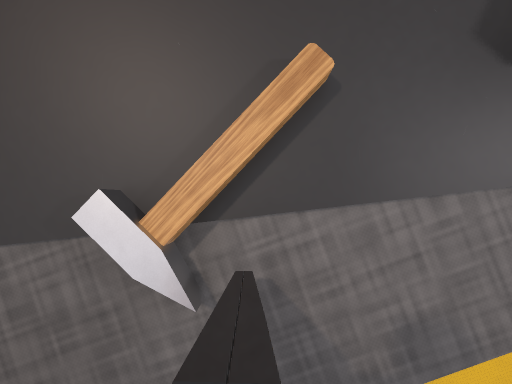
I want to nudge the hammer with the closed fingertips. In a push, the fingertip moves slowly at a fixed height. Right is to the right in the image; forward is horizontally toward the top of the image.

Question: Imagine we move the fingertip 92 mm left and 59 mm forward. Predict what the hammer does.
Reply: It slides along with almost no turn.

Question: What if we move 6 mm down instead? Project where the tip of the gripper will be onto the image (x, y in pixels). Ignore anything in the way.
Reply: (244, 270)

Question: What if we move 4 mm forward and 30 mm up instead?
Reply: (239, 285)

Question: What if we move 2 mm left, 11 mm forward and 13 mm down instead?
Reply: (241, 250)
